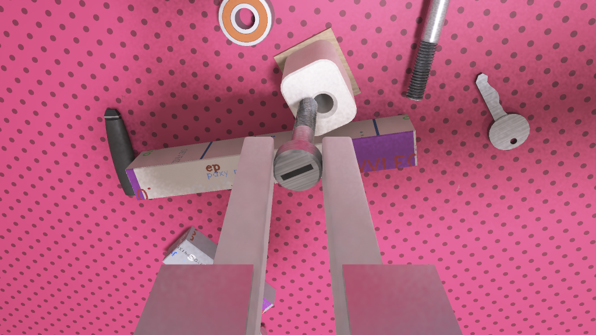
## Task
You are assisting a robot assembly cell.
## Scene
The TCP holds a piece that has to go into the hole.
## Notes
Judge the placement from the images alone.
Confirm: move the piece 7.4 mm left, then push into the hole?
No. That move goes the wrong way. Tilt the piece's rear end 3° right, pivoting on its leading end. Shift the piece 7.4 mm right. Then slide it straight in.
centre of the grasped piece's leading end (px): [308, 105]
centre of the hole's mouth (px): [323, 105]
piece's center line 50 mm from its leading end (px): [299, 155]
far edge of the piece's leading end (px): [308, 114]
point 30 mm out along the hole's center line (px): [324, 130]
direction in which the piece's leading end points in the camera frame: [0.09, -0.52, 0.85]
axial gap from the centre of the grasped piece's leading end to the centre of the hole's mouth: 0.8 mm
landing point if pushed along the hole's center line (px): [308, 105]
